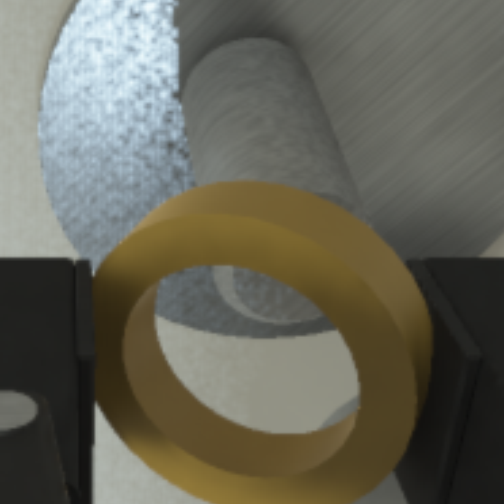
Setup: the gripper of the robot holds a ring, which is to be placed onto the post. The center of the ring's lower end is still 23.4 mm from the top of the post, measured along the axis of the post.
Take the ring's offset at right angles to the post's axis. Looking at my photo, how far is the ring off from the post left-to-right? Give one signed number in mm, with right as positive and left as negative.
-5.1 mm
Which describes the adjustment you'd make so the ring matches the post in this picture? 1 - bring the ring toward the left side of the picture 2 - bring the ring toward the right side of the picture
2
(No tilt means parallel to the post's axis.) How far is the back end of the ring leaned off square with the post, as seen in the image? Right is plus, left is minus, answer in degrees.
-25°
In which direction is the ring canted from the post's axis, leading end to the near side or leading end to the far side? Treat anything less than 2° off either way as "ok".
Far side
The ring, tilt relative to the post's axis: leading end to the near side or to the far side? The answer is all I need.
Far side
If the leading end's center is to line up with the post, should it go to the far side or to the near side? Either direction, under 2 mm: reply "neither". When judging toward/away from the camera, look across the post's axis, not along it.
Far side
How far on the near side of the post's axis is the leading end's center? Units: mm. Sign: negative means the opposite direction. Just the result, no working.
12.1
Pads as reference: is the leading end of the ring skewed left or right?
Right
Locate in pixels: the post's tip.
(297, 270)
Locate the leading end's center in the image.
(262, 336)
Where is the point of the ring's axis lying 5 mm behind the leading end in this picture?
(244, 363)
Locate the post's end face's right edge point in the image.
(361, 252)
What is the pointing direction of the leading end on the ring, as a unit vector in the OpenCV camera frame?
[0.46, -0.52, 0.72]
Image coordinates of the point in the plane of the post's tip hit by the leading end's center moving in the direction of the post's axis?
(230, 198)
